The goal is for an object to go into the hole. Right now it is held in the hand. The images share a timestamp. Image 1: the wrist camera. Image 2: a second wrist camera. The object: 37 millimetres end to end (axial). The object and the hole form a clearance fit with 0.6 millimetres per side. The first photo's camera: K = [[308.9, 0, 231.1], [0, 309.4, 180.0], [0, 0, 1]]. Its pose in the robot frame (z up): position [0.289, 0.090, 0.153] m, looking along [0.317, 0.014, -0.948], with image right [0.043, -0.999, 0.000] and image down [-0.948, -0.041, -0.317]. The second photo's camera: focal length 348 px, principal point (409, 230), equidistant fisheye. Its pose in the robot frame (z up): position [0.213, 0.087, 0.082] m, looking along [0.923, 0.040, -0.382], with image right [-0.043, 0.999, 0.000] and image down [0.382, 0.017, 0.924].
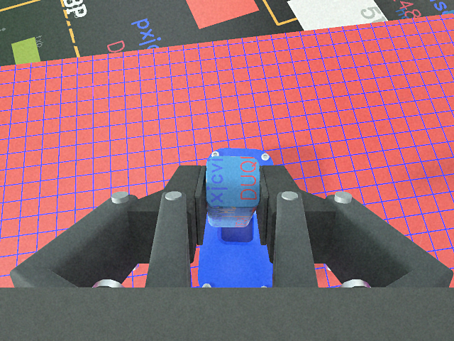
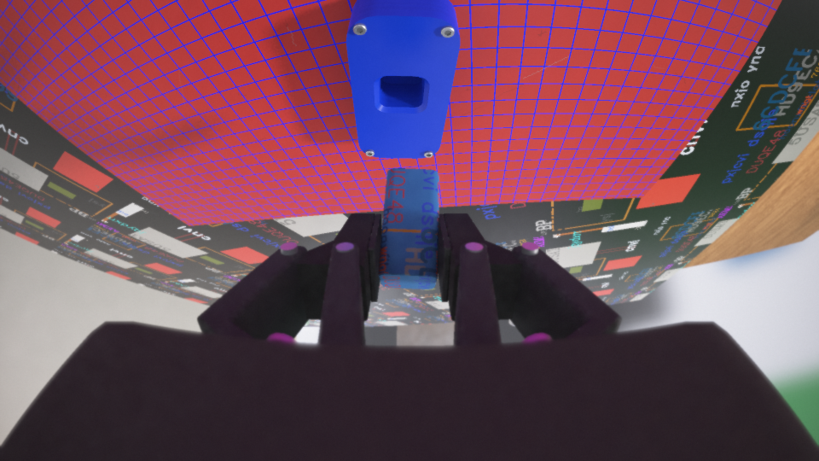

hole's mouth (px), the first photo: (237, 224)
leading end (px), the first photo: (228, 207)
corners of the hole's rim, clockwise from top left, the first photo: (221, 207), (254, 209), (253, 242), (220, 240)
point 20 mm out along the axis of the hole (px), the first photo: (238, 217)
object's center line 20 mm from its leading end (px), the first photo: (230, 194)
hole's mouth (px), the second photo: (401, 95)
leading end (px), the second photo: (412, 181)
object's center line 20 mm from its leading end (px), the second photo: (410, 233)
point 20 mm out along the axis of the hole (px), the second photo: (400, 131)
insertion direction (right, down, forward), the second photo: [0.00, -0.92, 0.38]
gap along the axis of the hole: 43.4 mm
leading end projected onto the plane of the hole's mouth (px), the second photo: (412, 95)
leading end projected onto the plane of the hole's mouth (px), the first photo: (229, 224)
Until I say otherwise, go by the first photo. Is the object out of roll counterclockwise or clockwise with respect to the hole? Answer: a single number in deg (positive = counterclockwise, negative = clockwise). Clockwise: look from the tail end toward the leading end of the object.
2
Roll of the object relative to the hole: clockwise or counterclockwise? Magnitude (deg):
2 degrees counterclockwise
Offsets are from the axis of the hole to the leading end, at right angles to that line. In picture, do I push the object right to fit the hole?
Yes
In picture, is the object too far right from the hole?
No
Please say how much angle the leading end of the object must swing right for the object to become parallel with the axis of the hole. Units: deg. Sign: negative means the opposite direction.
3
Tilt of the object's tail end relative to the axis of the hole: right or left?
right
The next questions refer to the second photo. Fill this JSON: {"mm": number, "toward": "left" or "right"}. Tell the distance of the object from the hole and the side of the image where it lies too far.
{"mm": 4.7, "toward": "right"}
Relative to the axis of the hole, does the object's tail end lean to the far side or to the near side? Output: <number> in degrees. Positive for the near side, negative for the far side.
0
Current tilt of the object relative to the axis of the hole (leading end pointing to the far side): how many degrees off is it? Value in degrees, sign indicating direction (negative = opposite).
0
